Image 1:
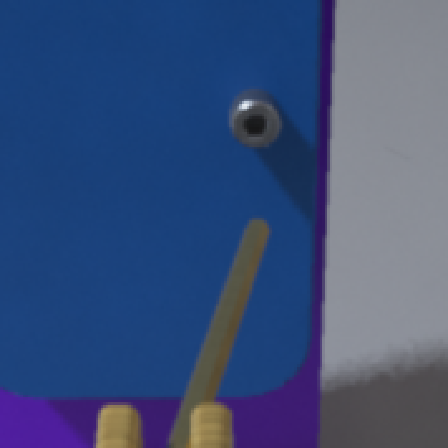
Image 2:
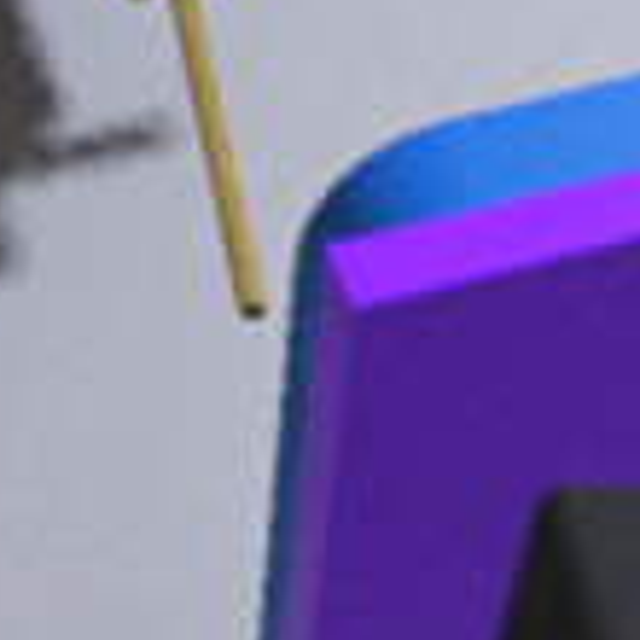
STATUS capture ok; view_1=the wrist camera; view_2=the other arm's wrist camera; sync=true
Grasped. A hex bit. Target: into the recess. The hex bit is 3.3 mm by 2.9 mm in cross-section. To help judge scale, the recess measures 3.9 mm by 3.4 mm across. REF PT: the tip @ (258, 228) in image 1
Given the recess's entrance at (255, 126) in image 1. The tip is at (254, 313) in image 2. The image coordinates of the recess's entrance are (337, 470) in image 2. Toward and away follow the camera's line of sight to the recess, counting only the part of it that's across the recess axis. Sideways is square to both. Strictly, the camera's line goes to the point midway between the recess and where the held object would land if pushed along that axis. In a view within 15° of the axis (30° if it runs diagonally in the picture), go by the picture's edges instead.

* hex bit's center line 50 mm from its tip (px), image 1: (192, 419)
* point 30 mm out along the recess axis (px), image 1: (259, 224)
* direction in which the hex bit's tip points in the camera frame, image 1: [0.13, -0.55, 0.82]
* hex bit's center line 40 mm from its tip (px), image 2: (191, 33)
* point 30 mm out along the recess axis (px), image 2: (238, 254)
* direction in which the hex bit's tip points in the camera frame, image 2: [0.13, 0.86, -0.49]
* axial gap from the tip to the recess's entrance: 24.5 mm
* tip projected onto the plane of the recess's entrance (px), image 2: (335, 490)
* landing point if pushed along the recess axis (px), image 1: (255, 149)
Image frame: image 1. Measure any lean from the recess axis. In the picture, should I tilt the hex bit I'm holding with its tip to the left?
Yes
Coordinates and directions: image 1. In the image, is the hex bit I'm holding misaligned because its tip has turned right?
Yes
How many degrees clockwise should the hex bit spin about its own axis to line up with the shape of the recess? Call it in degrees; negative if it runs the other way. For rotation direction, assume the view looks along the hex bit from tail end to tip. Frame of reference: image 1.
0
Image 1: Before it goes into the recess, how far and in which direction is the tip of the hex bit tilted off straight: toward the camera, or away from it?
5° away from the camera
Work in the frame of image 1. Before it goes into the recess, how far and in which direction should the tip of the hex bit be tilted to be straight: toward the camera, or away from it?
5° toward the camera
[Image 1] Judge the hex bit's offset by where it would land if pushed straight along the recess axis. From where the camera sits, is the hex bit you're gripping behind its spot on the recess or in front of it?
Behind
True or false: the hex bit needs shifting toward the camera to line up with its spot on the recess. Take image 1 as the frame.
True
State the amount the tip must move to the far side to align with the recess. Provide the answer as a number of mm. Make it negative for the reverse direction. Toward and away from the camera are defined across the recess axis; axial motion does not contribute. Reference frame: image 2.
-3.3
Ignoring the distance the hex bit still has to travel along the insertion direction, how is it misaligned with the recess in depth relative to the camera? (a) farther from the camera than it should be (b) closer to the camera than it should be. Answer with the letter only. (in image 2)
a
